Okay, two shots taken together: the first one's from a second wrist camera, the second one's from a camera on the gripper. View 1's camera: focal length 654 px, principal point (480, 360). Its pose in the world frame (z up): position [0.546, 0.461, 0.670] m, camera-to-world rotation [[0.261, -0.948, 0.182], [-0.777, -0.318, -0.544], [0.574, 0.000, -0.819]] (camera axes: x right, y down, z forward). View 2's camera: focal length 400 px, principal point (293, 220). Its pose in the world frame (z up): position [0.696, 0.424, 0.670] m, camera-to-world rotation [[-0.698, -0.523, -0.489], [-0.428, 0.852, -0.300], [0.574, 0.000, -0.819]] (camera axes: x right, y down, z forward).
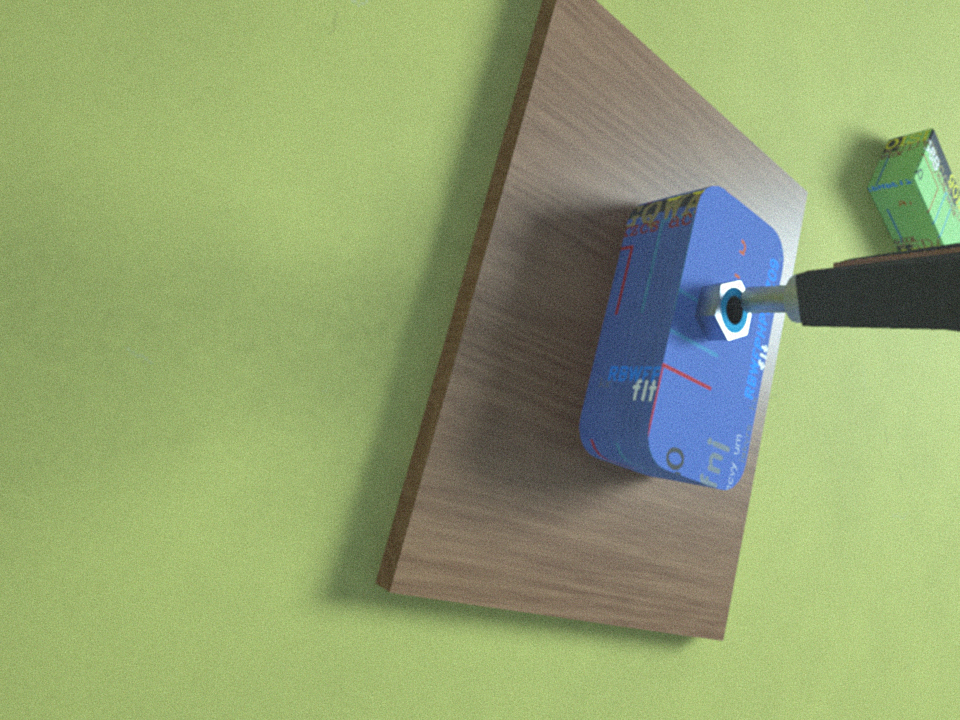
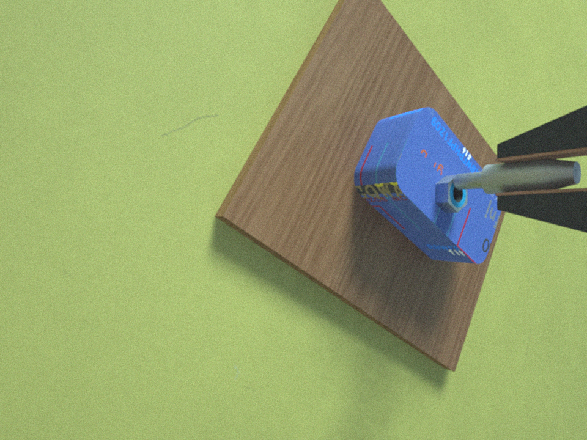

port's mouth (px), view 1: (734, 310)
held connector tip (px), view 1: (745, 300)
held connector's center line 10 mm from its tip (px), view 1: (791, 298)
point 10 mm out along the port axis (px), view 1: (780, 307)
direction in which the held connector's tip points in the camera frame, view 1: [-0.58, -0.04, 0.81]
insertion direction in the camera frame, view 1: [-0.57, 0.00, 0.82]
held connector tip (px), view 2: (456, 182)
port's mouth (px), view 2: (458, 193)
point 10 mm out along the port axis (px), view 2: (486, 191)
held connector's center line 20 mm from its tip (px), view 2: (518, 177)
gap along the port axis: 0.2 mm
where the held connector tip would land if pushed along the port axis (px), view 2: (455, 182)
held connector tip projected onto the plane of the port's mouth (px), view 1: (744, 300)
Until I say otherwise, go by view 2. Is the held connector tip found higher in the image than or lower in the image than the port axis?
higher
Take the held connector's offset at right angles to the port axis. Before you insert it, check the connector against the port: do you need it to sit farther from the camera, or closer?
Farther
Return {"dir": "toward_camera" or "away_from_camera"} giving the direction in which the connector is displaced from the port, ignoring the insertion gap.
{"dir": "toward_camera"}
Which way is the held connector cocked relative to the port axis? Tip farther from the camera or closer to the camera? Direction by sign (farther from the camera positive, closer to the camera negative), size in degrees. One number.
-2
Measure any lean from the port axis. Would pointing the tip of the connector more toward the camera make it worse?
Yes
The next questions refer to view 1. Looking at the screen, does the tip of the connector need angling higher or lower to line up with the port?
Lower
